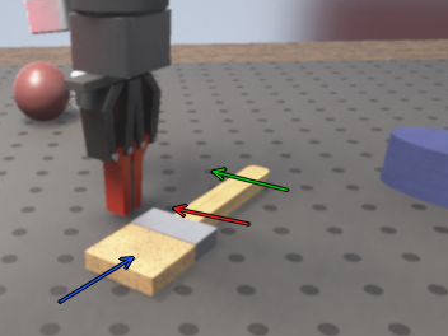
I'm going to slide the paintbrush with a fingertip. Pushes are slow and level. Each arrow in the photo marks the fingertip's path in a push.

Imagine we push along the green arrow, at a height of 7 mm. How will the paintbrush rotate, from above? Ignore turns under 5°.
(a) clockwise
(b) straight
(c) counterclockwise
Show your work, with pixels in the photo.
The push goes from [287, 190] to [213, 171].
In the photo, it goes mostly left.
The center of mass is at [184, 226].
The push's line passes above the center of mass.
Pushing left, above the center of mass, turns it counterclockwise.
Answer: c
